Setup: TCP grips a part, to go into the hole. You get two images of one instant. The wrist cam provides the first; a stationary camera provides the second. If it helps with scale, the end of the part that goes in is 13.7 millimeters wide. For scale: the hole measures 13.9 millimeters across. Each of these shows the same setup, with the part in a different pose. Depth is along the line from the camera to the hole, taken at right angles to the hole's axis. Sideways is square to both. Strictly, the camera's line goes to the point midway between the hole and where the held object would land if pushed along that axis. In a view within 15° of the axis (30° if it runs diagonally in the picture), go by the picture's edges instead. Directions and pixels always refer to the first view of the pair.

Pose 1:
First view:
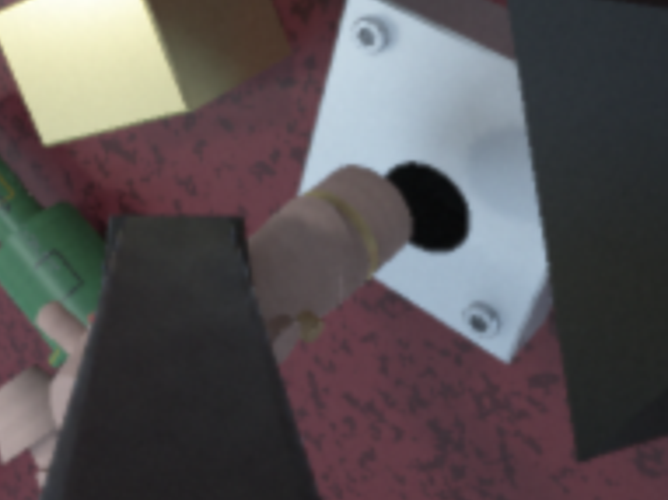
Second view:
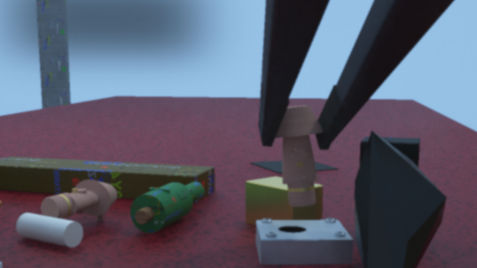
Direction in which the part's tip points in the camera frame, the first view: [0.71, -0.42, 0.57]

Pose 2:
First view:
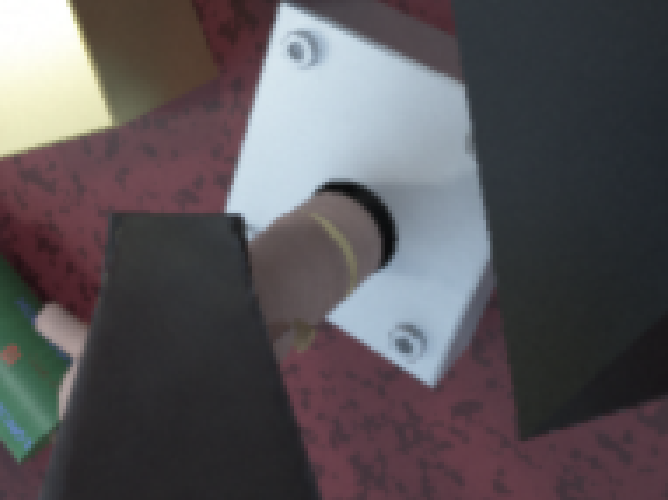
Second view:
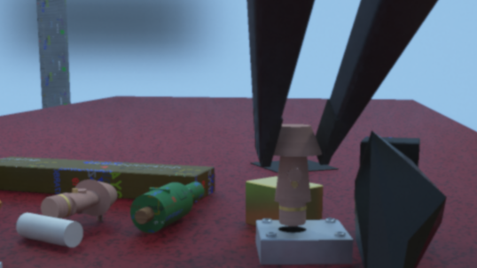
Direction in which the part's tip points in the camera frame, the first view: [0.61, -0.29, 0.74]

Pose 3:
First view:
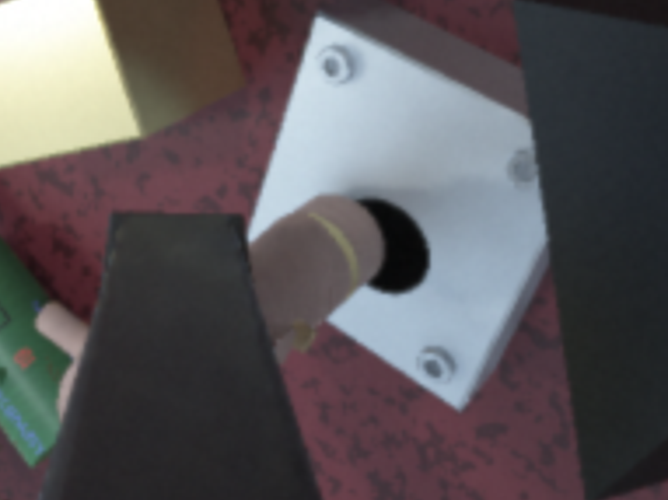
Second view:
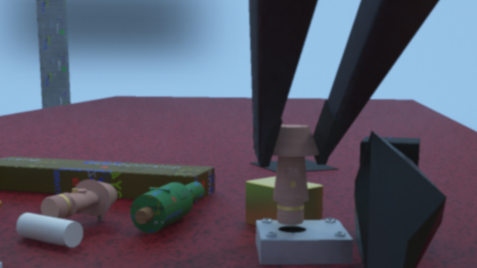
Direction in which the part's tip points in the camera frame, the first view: [0.61, -0.29, 0.74]

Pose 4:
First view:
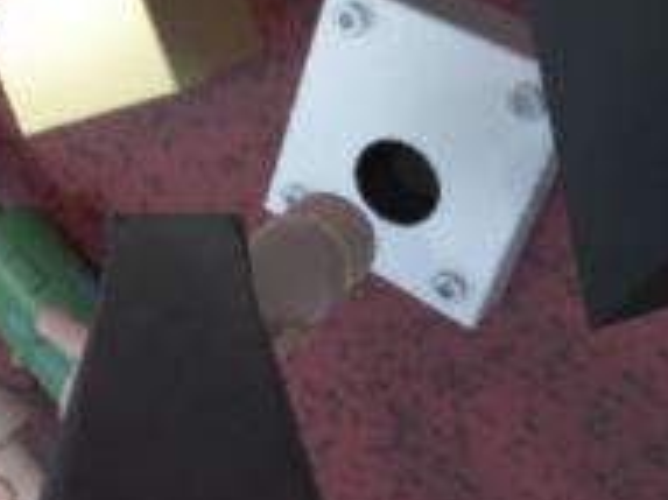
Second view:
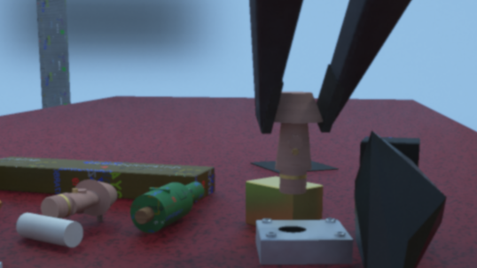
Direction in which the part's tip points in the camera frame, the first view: [0.59, -0.29, 0.75]
